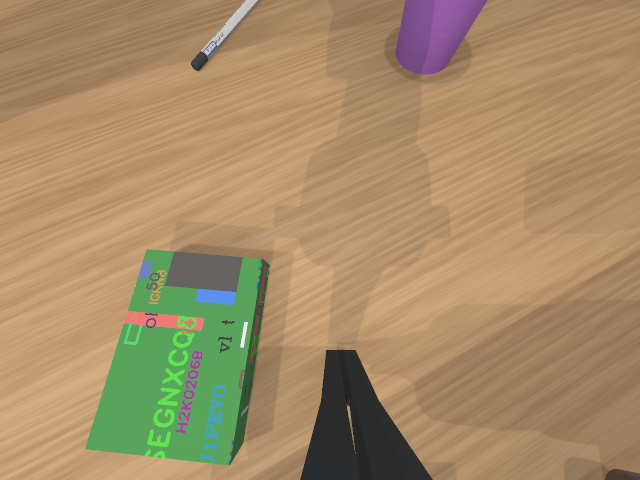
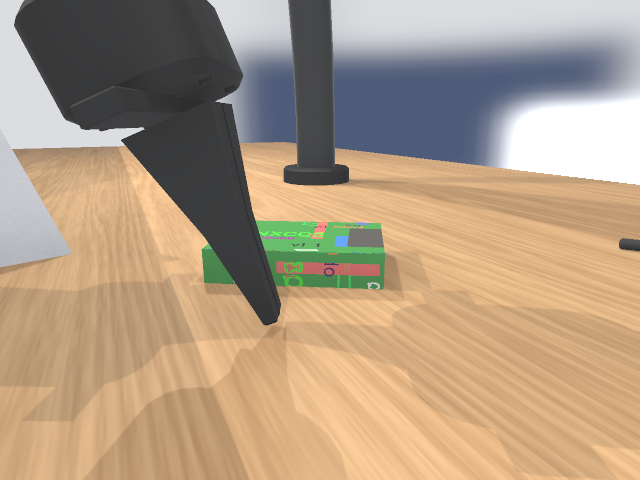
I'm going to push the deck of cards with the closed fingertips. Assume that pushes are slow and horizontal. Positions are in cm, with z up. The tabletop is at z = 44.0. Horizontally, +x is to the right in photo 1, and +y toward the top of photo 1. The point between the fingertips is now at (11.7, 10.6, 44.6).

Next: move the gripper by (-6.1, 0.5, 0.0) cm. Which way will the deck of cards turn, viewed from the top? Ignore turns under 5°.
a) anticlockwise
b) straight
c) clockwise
b
